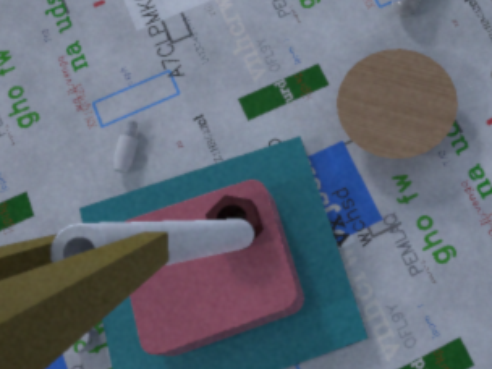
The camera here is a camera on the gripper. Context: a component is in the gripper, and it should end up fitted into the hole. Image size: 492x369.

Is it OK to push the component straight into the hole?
No. Tilt the component's rear end 15° up in the image, pivoting on its leading end. Shift the component 7 mm left and 10 mm up in the image. Then slide it straight in.
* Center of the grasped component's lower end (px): [238, 234]
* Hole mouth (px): [231, 219]
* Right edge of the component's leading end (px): [253, 234]
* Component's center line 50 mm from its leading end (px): [203, 238]
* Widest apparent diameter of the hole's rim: 32 px
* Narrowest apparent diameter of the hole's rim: 29 px
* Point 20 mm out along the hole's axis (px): [219, 208]
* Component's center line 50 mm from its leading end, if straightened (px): [204, 205]
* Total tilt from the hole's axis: 15°
